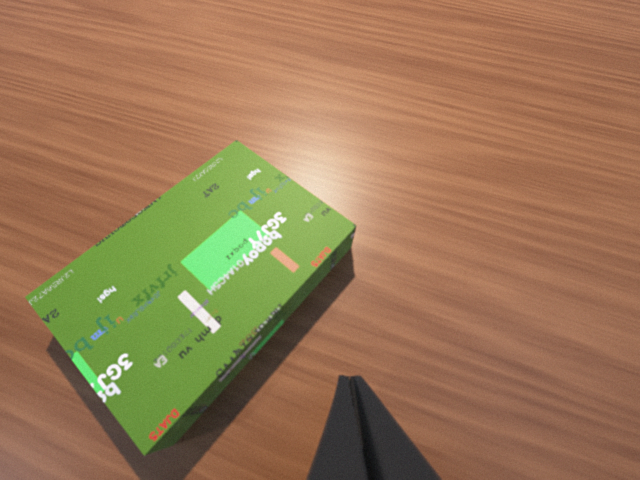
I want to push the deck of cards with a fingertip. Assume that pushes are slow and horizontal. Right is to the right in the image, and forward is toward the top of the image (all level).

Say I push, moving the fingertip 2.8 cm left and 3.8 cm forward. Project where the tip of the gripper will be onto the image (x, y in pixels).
(266, 275)

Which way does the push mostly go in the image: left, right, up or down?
up

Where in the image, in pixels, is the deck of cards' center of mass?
(209, 268)

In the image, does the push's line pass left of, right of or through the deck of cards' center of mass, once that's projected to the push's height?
Right of it

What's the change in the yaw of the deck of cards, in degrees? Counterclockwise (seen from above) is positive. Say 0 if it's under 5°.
12

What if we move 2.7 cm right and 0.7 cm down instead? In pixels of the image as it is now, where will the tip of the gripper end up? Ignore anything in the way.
(427, 391)
